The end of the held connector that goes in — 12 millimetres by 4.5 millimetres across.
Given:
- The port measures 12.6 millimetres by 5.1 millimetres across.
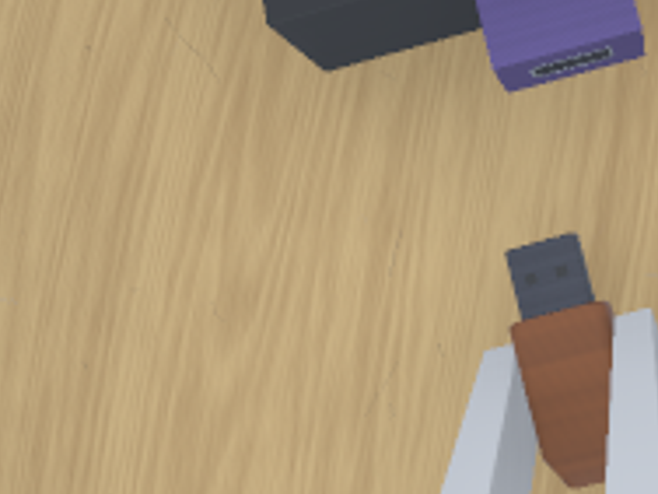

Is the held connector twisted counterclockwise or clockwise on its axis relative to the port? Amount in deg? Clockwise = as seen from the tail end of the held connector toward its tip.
Counterclockwise, 8°
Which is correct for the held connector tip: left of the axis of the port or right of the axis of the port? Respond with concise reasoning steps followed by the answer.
Tip at (541, 242), port at (572, 62)
Gap along the axis ≈ 26.5 mm
Pushed straight in, it lands at (503, 91)
Its miss has a component of 73.7 px left
Scale that way ≈ 5.99 px/mm
Offset = 73.7 / 5.99 = 12.3 mm
Answer: Left
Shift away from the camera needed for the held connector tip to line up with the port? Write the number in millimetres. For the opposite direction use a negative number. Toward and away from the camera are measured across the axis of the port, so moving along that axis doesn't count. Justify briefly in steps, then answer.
Tip at (541, 242), port at (572, 62)
Gap along the axis ≈ 26.5 mm
Pushed straight in, it lands at (503, 91)
Its miss has a component of 10.5 px away from the camera
Scale that way ≈ 1.54 px/mm
Offset = 10.5 / 1.54 = 6.8 mm
Answer: -6.8
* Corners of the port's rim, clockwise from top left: (533, 68), (608, 48), (610, 56), (536, 76)
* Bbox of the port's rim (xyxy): [533, 48, 610, 76]
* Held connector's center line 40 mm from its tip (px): (602, 476)
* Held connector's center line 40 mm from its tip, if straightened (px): (602, 476)
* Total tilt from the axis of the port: 0°
